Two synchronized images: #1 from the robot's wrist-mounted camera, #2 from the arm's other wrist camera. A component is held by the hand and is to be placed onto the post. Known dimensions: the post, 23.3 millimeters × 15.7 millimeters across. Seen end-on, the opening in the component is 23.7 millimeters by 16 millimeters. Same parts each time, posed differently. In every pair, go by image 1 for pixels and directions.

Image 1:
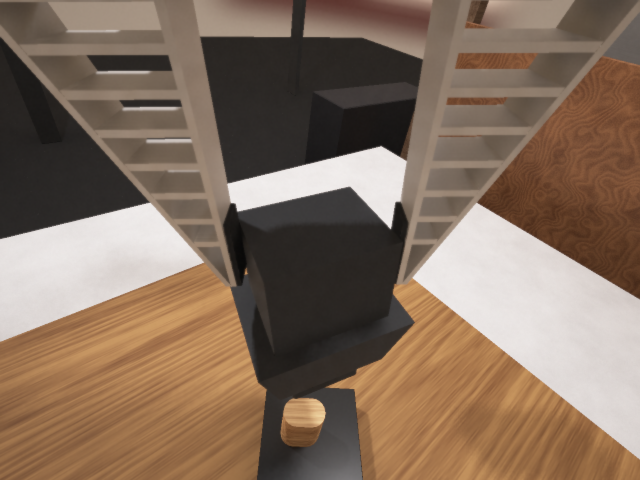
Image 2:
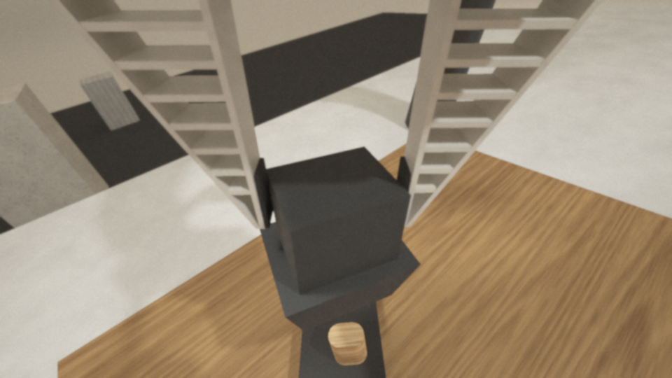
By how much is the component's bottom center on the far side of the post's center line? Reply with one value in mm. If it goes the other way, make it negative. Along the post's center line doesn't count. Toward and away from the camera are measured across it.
2

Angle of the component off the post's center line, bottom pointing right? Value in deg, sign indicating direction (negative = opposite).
8

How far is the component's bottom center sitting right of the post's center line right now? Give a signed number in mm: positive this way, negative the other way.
0

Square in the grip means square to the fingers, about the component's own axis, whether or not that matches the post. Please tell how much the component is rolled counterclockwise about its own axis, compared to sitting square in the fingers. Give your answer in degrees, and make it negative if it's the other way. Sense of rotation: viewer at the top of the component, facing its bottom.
22
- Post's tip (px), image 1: [304, 412]

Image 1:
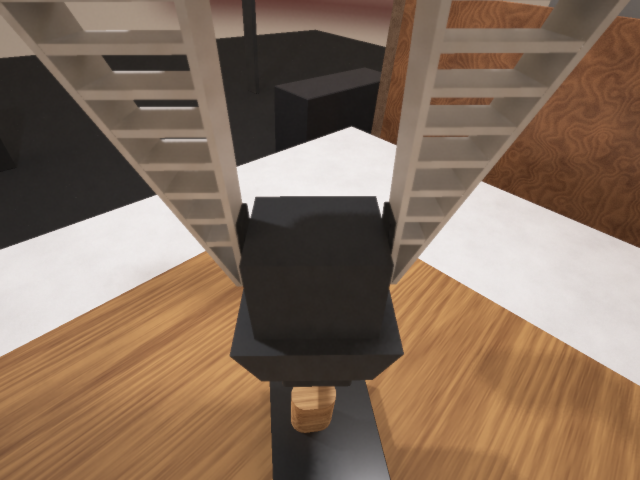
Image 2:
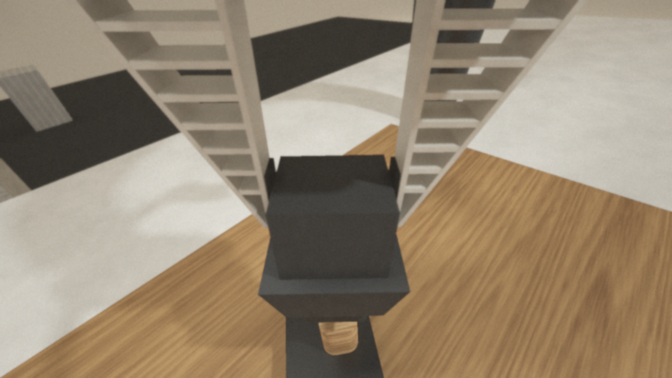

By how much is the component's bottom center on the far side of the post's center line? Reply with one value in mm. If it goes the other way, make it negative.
2

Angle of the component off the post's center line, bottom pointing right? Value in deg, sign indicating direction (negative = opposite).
4

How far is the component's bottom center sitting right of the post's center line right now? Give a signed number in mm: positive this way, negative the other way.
0

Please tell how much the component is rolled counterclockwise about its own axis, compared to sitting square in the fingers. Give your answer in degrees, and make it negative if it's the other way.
0
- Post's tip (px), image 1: [313, 393]

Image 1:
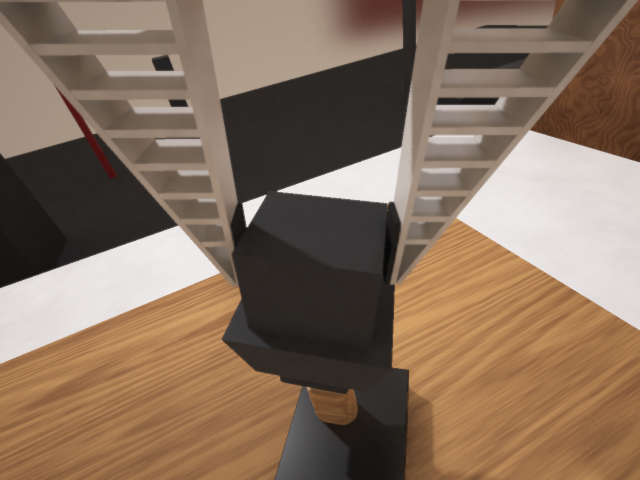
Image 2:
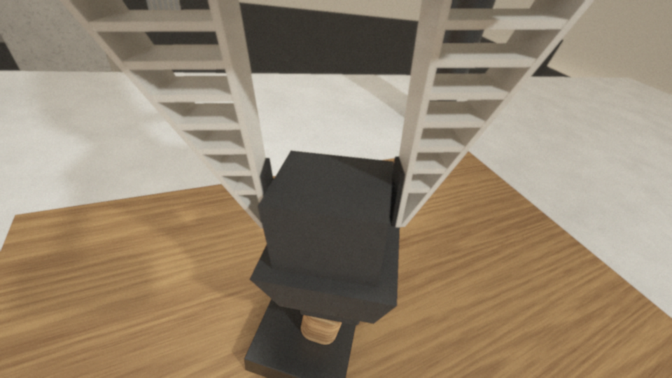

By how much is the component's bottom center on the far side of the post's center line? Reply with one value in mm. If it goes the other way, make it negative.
1

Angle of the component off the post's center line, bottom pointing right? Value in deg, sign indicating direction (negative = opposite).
-9

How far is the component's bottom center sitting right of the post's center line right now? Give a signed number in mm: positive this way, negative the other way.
-2

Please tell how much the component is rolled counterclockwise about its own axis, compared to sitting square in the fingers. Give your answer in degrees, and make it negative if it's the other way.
-12
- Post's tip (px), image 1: [328, 380]
